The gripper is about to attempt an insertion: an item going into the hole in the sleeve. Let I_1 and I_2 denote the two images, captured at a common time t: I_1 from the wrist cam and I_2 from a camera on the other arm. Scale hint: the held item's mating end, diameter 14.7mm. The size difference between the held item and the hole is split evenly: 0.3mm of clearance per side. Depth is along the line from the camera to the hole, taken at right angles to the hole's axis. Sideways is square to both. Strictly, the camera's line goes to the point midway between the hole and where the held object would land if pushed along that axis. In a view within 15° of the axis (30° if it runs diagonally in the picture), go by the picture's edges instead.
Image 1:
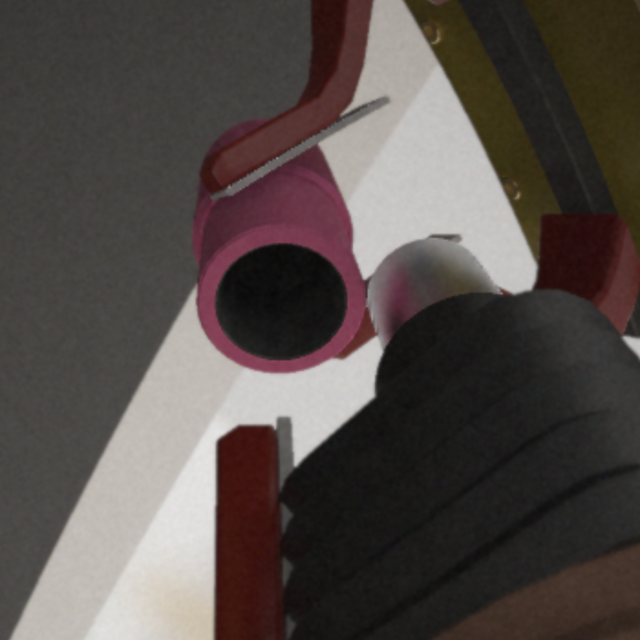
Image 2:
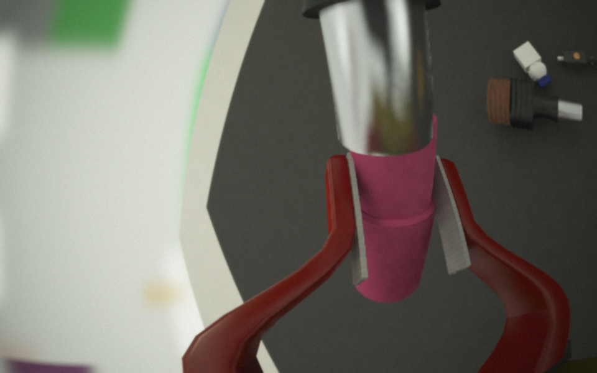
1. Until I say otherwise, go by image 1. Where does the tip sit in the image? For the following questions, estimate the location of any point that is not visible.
(427, 292)
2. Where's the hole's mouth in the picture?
(281, 304)
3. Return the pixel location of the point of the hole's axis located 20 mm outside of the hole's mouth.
(292, 397)
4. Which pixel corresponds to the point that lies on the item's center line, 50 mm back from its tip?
(576, 634)
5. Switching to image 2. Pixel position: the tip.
(385, 137)
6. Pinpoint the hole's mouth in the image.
(391, 114)
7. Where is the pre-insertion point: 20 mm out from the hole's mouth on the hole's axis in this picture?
(381, 23)
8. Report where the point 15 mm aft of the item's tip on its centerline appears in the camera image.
(376, 38)
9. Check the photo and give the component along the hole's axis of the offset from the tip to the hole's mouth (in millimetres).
1.0 mm
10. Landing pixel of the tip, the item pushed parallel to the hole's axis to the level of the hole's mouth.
(385, 143)
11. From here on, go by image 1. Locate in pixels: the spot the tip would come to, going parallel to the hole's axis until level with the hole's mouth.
(425, 289)
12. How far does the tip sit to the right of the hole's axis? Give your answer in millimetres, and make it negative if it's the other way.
17.0
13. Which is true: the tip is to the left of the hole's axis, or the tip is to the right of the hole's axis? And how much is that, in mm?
Right, 17.0 mm
